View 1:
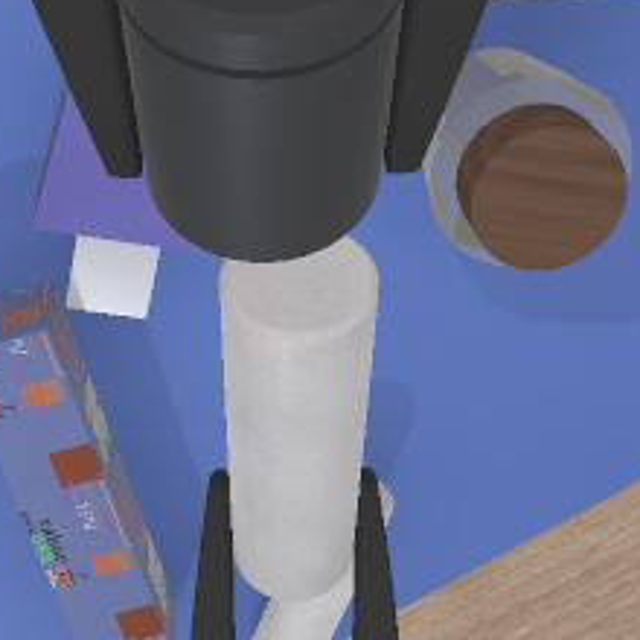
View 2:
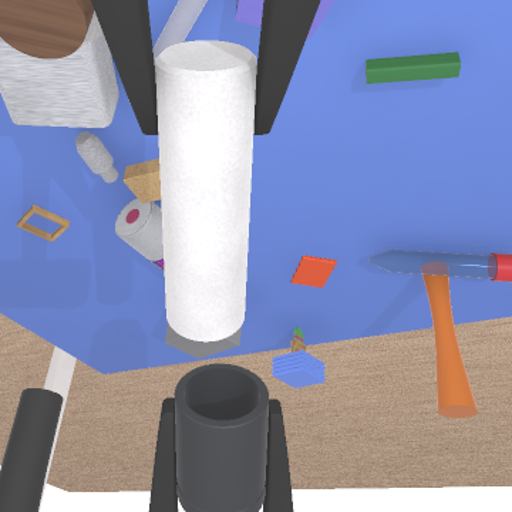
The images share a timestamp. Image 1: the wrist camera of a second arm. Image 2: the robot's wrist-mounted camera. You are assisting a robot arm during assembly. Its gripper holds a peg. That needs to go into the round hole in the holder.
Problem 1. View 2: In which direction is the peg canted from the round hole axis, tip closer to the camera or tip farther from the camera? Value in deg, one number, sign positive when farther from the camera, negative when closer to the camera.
10
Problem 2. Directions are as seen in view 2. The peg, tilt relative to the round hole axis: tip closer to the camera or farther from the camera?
Farther
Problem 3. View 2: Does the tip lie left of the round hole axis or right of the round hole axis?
Left
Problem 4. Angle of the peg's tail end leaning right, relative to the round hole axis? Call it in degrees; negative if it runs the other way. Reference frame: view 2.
0
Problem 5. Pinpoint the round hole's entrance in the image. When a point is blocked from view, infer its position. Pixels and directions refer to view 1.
[263, 163]
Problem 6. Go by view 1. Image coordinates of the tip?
[299, 275]
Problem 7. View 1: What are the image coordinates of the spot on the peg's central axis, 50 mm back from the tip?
[294, 455]
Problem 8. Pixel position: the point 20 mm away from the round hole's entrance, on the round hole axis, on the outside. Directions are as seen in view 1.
[264, 245]
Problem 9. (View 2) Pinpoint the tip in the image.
[205, 315]
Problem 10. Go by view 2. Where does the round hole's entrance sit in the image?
[221, 392]
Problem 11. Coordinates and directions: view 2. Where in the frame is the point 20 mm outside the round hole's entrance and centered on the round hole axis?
[222, 341]
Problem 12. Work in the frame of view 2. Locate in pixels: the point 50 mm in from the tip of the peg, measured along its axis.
[205, 177]
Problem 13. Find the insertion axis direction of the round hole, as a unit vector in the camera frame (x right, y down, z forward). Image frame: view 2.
[0.01, 0.93, 0.36]
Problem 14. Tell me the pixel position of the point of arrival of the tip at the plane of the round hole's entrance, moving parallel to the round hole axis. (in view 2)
[205, 391]
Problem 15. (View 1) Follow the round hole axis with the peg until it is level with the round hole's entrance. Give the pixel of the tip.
[302, 160]
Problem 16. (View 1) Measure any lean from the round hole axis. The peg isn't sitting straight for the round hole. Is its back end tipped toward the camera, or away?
Toward
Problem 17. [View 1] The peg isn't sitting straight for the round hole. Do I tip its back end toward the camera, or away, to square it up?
Away
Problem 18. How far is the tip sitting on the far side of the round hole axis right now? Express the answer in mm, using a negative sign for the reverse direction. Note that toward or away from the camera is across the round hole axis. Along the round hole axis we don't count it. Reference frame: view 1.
1
